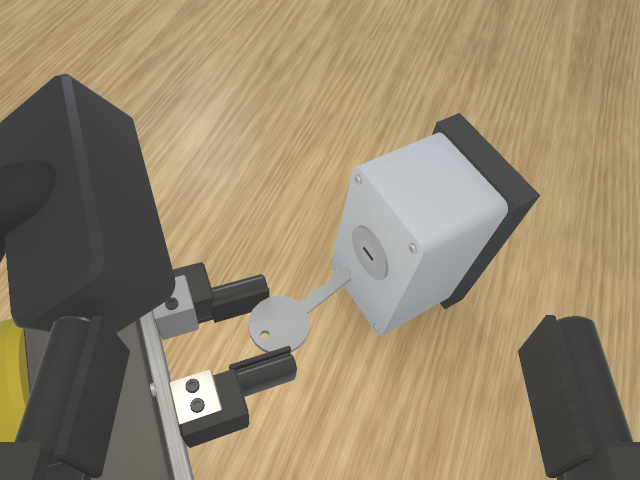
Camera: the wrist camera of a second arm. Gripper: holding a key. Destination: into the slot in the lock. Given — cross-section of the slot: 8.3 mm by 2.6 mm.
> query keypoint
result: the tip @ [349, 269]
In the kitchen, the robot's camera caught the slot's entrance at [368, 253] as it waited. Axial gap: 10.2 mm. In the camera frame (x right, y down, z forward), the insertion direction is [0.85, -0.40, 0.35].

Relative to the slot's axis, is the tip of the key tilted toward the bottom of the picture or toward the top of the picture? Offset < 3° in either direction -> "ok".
up
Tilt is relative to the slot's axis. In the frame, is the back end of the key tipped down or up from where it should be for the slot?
down
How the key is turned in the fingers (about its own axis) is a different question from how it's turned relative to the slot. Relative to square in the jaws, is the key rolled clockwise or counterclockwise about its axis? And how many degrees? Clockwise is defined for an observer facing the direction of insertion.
Hard to tell from this view: somewhere between 20° clockwise and 9° counterclockwise. A closer look or another angle would help.
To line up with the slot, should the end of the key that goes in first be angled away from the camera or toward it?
toward
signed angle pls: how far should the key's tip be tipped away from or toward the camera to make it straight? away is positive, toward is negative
-4°
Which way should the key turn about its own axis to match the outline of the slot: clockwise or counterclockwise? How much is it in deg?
Unclear from this view: probably between 18° clockwise and 11° counterclockwise. A closer look or another angle would help.
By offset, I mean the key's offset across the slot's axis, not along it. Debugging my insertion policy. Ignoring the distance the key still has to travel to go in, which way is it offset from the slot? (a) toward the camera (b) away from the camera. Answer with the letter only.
b
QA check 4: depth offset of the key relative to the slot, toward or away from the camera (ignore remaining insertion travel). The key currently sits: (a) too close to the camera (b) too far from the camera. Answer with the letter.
b
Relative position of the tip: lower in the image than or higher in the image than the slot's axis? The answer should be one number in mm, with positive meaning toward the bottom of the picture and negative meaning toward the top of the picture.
+3
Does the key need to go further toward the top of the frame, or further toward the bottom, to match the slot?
Further toward the top
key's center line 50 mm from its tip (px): [270, 331]
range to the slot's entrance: 25.0 cm
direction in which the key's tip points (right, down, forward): [0.73, -0.53, 0.42]
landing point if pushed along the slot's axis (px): [366, 261]
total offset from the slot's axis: 6 mm
